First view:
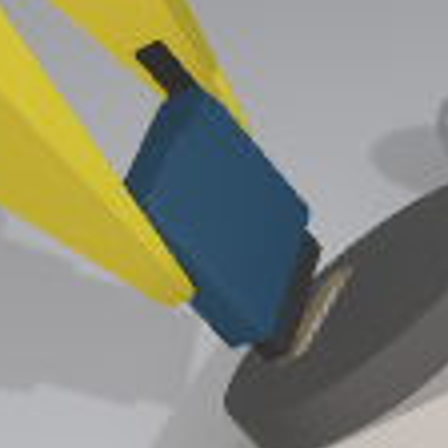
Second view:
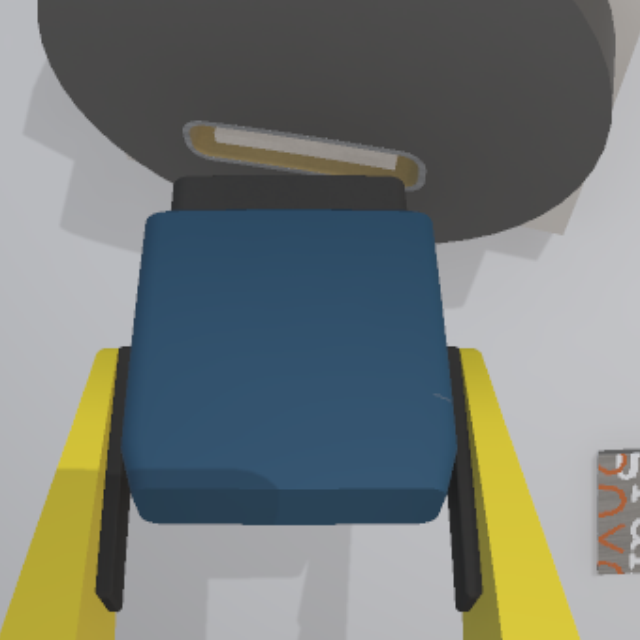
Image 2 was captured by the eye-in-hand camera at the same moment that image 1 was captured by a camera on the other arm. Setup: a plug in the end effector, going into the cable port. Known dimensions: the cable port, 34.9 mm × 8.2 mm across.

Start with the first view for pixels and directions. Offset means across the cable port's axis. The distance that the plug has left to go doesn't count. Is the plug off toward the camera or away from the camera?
away from the camera
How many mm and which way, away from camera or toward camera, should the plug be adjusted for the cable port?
3 mm toward the camera.
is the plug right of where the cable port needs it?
no
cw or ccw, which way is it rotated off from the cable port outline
cw
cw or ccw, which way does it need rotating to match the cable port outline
ccw
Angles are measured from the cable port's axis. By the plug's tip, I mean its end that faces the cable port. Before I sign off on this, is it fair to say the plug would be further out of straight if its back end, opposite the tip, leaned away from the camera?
No
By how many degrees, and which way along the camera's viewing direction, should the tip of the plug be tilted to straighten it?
17° toward the camera
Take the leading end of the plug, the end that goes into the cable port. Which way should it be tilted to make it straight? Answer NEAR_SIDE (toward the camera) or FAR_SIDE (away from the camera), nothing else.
NEAR_SIDE
